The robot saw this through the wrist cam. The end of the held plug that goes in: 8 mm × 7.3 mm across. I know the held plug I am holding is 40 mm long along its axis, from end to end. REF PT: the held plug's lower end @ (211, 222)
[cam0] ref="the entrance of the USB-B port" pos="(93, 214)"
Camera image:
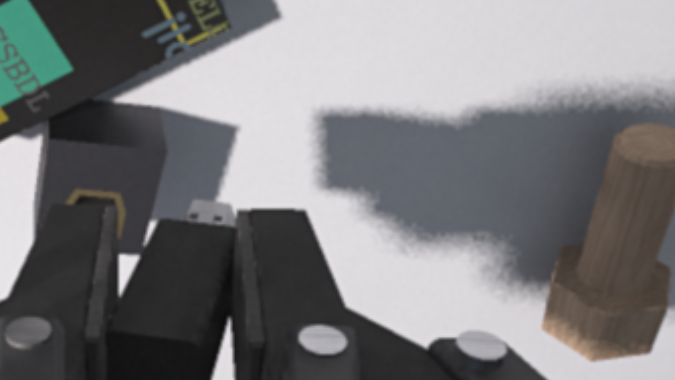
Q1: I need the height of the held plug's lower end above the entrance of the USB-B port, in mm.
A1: 19.2 mm

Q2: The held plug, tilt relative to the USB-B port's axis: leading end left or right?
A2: right

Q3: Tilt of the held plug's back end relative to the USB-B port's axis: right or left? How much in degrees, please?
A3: left, 17°

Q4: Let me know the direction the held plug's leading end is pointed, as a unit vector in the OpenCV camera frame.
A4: [0.26, -0.46, 0.85]

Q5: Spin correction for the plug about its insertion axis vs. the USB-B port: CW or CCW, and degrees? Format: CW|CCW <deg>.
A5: CW 11

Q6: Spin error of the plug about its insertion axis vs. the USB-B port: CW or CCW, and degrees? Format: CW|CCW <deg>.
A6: CCW 11

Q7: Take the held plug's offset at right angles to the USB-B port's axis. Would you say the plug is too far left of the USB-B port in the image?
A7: No

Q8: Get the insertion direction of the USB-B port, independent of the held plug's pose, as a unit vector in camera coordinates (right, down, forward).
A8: [-0.07, -0.66, 0.75]

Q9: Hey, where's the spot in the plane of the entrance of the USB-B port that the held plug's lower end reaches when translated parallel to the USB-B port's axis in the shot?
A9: (194, 148)

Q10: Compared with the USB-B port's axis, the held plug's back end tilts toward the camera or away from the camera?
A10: toward

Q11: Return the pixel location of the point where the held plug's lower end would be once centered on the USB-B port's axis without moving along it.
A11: (99, 290)

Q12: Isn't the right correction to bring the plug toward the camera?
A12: No
